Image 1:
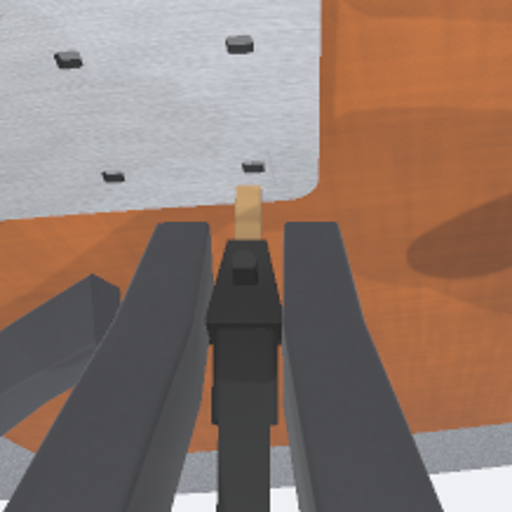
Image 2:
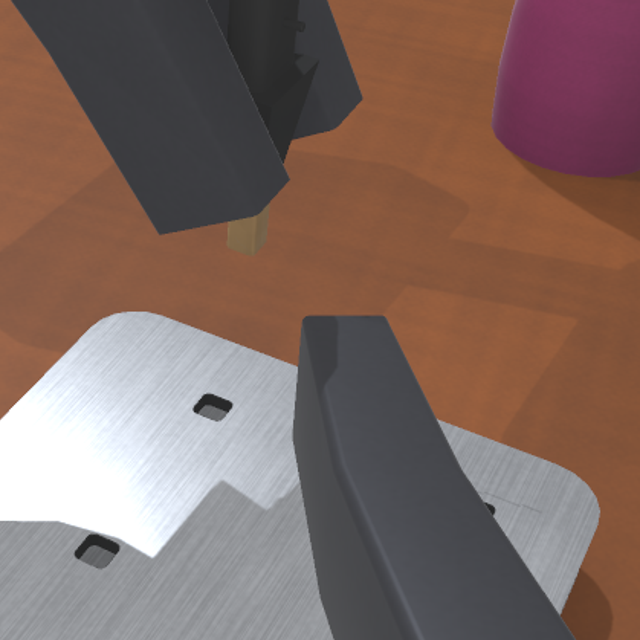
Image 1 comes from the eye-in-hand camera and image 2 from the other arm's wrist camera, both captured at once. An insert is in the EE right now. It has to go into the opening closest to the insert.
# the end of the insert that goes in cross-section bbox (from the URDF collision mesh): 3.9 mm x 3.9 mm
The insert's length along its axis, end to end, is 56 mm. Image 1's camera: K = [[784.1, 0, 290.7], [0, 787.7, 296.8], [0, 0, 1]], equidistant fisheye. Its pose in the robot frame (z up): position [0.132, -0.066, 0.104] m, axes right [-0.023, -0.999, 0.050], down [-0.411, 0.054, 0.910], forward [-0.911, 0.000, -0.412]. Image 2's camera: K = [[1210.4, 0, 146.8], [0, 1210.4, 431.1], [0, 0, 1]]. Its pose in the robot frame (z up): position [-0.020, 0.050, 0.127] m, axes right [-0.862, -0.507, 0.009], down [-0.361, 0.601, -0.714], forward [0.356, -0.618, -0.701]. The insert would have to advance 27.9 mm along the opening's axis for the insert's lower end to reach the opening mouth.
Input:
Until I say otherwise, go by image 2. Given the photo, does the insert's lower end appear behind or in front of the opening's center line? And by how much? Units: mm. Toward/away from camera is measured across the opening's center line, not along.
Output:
0.4 mm in front

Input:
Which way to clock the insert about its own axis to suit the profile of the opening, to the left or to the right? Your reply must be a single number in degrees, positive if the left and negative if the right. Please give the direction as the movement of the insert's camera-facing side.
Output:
-1

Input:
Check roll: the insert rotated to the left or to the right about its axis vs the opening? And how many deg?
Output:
1° left

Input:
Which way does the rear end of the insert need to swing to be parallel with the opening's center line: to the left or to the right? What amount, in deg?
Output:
0°

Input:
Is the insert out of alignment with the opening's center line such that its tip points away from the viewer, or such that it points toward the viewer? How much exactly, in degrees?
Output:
3° away

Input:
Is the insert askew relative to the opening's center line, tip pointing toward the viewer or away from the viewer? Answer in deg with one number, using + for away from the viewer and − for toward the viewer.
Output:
3

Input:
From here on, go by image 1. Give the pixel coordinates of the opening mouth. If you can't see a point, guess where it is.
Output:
(239, 45)

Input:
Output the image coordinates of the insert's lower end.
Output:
(248, 191)

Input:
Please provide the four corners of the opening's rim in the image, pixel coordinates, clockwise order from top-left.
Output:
(225, 37), (251, 35), (253, 52), (227, 54)

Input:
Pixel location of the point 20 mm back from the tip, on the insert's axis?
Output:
(246, 312)

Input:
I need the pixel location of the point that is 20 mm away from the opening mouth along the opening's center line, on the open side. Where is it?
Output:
(241, 139)

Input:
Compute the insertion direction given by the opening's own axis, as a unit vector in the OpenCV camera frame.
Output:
[-0.05, -0.91, 0.41]

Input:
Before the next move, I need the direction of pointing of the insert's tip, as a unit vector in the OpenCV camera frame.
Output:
[-0.01, -0.92, 0.40]

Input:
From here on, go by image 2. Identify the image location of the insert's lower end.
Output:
(246, 244)

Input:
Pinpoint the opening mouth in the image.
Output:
(212, 407)

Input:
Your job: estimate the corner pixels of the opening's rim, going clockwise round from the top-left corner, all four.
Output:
(206, 392), (234, 403), (219, 422), (191, 410)

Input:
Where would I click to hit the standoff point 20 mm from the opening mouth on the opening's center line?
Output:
(220, 292)

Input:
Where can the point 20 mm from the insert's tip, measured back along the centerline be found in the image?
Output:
(257, 99)

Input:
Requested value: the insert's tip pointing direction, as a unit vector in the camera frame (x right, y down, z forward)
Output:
[0.00, 0.68, 0.73]

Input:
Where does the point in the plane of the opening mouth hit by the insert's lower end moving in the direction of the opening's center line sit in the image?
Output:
(233, 410)

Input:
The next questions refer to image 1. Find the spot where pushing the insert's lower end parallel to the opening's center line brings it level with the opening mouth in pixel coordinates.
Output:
(245, 55)

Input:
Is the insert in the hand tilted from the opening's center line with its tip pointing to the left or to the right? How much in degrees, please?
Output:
2° right
